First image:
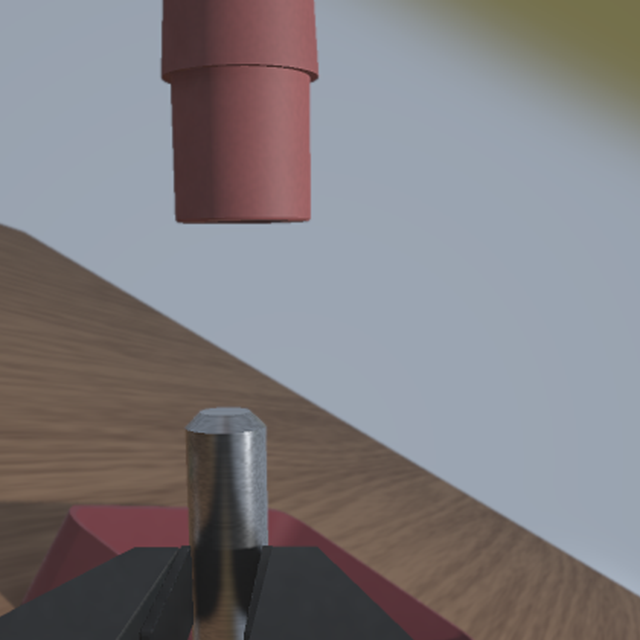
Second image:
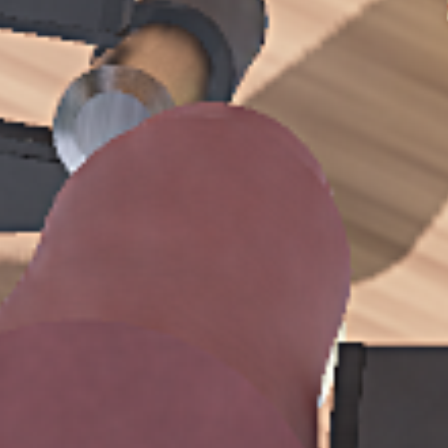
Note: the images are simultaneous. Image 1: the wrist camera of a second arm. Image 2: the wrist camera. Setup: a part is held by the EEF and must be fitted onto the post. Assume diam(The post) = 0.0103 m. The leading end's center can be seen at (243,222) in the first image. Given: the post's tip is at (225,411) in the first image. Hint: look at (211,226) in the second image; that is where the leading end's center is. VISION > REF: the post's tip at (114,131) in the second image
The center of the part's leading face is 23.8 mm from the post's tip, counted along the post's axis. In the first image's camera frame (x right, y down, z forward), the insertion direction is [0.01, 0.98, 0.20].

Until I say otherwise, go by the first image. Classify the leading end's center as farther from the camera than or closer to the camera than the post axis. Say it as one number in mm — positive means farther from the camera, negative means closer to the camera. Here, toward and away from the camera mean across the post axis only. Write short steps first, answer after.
Leading end at (243,222), post at (225,411)
Gap along the axis ≈ 23.8 mm
Pushed straight on, it lands at (247,399)
Its miss has a component of 11.1 px farther from the camera
Scale that way ≈ 1.14 px/mm
Offset = 11.1 / 1.14 = 9.7 mm
Final answer: 9.7

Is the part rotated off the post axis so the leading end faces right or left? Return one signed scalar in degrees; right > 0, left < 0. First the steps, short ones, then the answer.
Leading end at (243,222)
20 mm back along its center line: (239,62)
If it were straight, that would be at (239,62)
The difference has a component of 0.1 px right
At about 7.78 px/mm, that's 0.1 / 7.78 = 0.0 mm
Its rear end leans asin(0.0 / 20) = 0° that way
Final answer: 0
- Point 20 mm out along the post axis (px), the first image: (220,251)
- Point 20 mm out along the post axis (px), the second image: (84,166)
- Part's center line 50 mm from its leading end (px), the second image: (154,379)
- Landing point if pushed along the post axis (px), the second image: (232,178)
